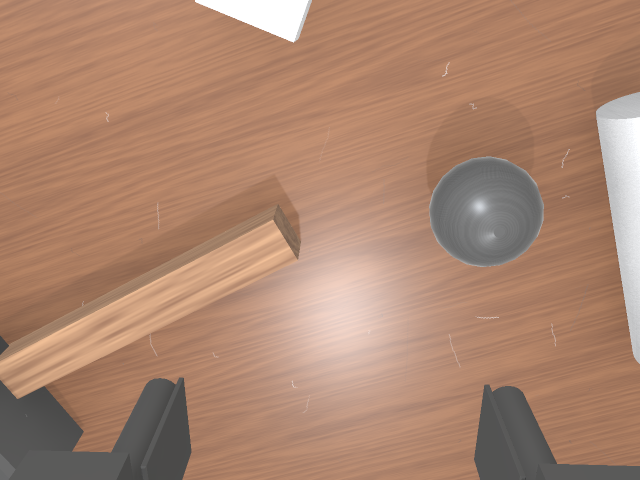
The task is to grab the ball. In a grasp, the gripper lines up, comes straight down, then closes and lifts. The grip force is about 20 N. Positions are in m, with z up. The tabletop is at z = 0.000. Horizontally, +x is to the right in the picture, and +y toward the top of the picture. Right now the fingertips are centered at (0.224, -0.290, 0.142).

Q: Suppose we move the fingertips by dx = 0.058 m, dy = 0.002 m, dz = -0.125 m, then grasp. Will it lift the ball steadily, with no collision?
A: Yes

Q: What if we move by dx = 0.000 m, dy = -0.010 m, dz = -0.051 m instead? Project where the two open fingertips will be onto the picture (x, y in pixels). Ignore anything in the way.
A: (228, 338) and (439, 342)

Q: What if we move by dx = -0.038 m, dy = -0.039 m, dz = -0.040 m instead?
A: (116, 426) and (324, 431)

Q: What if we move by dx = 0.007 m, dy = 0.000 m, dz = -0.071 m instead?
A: (255, 283) and (451, 287)

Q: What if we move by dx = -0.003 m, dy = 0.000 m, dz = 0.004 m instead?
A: (172, 426) and (471, 434)
